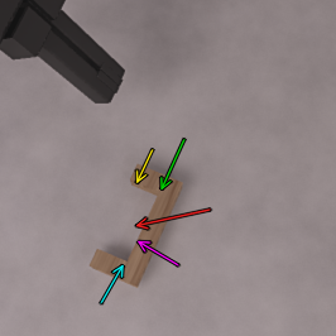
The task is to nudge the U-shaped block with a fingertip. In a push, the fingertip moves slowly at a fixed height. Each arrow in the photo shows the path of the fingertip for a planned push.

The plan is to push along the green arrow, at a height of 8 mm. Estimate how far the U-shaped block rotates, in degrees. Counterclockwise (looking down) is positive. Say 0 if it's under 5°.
0
